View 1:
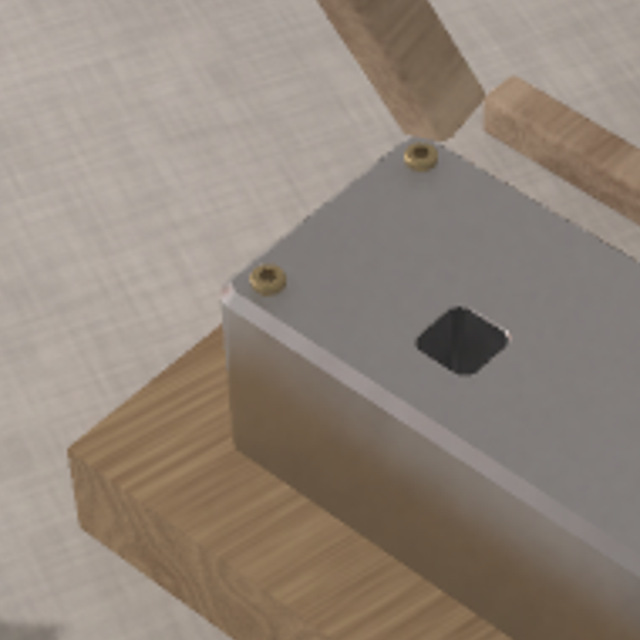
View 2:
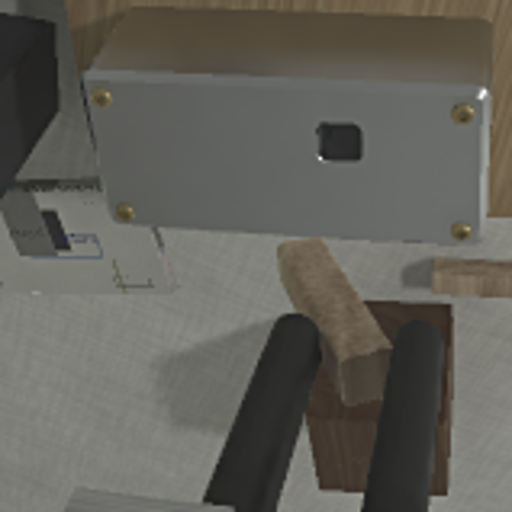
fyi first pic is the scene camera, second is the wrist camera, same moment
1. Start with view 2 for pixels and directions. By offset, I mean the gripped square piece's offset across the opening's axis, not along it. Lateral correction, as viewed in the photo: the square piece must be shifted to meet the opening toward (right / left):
Right
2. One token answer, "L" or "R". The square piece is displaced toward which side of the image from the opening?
L
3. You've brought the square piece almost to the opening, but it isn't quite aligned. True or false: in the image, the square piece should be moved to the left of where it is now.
False
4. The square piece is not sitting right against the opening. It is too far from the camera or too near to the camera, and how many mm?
Too near to the camera, by 4 mm.
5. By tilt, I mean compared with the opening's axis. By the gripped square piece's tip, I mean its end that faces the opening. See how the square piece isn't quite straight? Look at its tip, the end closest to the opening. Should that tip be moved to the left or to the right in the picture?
Right
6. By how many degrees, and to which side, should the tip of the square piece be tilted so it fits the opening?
19.5° to the right
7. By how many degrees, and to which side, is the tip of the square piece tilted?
19.5° to the left
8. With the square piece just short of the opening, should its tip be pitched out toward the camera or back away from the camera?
Out toward the camera
